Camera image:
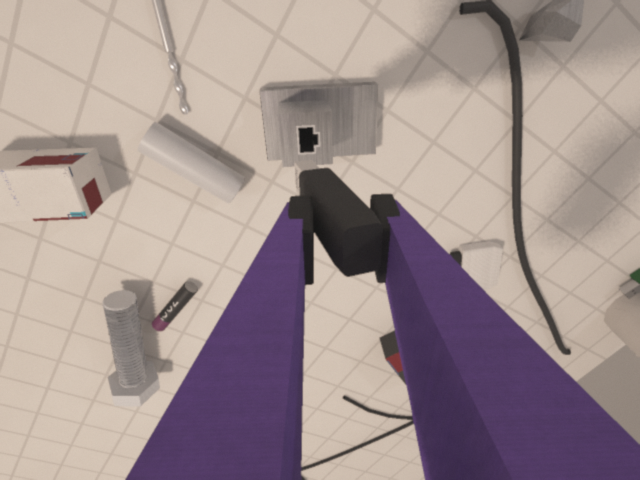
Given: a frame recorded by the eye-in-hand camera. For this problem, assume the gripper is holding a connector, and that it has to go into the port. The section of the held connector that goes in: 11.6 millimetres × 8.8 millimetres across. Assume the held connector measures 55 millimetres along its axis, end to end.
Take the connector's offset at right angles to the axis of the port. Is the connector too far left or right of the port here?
left

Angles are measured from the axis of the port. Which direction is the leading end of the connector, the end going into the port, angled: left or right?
left
